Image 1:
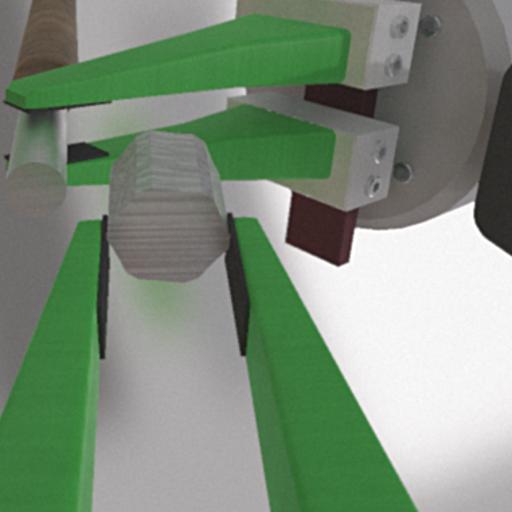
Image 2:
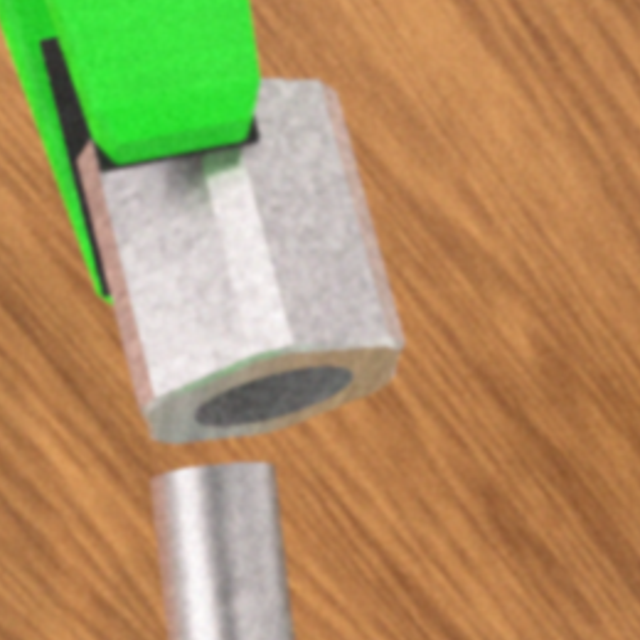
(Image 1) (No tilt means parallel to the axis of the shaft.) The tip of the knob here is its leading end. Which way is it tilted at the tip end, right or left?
right
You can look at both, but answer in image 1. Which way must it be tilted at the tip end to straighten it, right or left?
left
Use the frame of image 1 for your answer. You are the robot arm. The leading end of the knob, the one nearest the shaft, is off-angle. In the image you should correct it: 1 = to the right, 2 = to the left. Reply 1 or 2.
2
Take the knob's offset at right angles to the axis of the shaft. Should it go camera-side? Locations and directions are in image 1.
No.
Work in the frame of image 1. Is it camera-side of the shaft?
Yes.
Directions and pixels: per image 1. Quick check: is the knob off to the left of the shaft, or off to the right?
It's off to the right.
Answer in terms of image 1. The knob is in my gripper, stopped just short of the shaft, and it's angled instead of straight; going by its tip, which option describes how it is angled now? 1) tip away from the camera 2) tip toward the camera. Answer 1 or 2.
2
